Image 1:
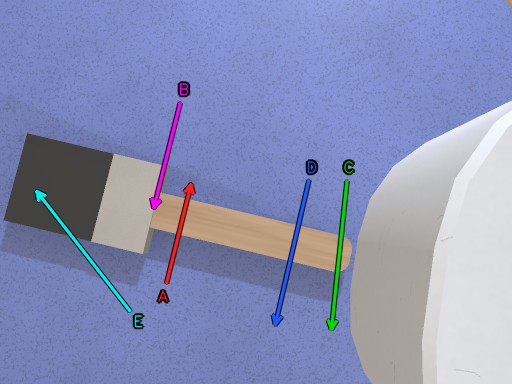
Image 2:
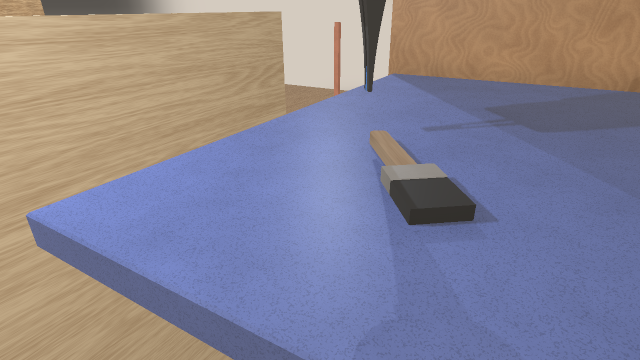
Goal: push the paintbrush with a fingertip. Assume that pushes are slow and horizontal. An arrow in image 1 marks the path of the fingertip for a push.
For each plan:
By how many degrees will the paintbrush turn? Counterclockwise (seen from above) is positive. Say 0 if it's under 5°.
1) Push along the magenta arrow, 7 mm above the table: 0
